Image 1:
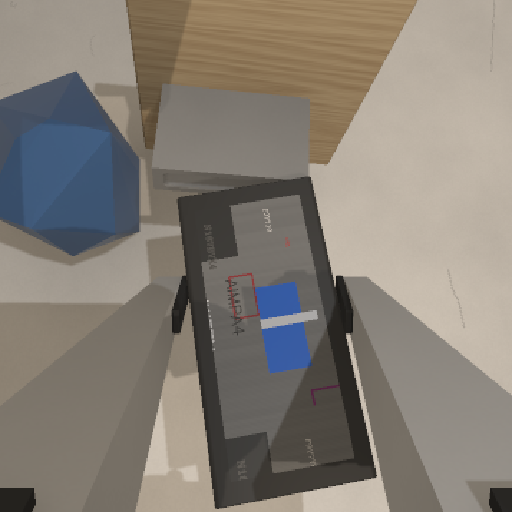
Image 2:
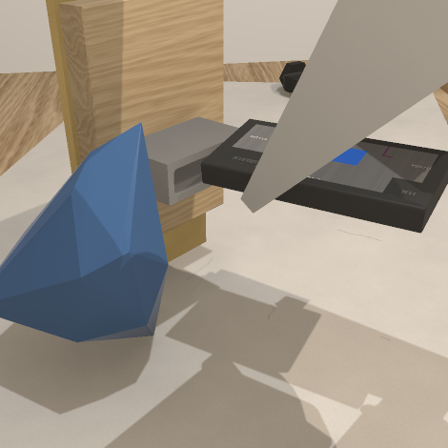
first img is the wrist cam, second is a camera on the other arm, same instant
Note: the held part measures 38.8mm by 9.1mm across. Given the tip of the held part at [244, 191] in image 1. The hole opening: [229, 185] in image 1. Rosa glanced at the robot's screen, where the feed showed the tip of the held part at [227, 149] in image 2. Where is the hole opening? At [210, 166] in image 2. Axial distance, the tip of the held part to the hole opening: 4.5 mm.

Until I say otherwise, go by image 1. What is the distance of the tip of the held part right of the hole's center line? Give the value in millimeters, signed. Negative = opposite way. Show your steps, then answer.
Tip at [244, 191], hole at [229, 185]
Gap along the axis ≈ 4.5 mm
Pushed straight in, it lands at [245, 177]
Its miss has a component of 15.7 px right
Scale that way ≈ 3.34 px/mm
Offset = 15.7 / 3.34 = 4.7 mm
Answer: +4.7
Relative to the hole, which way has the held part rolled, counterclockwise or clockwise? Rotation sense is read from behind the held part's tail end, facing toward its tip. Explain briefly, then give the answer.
Across its tip, its midline runs from [178, 202] to [310, 181]
Matched to the hole, that would run from [177, 199] to [308, 184]
So it's rolled about 7° counterclockwise
Answer: Counterclockwise
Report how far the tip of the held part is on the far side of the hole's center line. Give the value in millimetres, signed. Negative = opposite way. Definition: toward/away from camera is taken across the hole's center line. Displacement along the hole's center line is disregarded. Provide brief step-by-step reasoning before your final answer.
Image 1: tip at [244, 191], hole at [229, 185]
Image 2: tip at [227, 149], hole at [210, 166]
Let g be the gap along the axis, d the offset away from image 1's camera, and s the offset to the right in image 1
s ≈ 4.7 mm
In image 1 it looks 1.6 mm out along the axis: 0.92 g + 0.39 d - 0.01 s = 1.6
In image 2 it looks -8.1 mm across the axis (down is positive): 0.84 d - 0.55 s = -8.1
Solving: g = 4.6 mm, d = -6.6 mm
Answer: -6.6
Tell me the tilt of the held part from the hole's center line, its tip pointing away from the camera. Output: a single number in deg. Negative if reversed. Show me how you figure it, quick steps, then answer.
If it were straight, the held part would be seen about 68° from end-on
It's seen about 70° from end-on
Its tail end leans 70 - 68 = 2° farther from the camera, so its tip points closer to the camera
Answer: -2
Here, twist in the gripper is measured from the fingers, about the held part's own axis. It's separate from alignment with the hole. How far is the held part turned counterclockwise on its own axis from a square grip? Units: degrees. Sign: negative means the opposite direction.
0
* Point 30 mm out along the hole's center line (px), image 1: [222, 282]
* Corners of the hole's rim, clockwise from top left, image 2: [174, 170], [243, 140], [243, 163], [175, 194]
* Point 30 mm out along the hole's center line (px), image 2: [272, 187]
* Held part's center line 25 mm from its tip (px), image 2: [287, 161]
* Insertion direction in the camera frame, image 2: [-0.71, -0.37, 0.61]
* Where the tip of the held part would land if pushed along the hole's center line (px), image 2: [218, 146]
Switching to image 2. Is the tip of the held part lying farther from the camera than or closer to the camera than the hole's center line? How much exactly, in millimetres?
0.5 mm farther
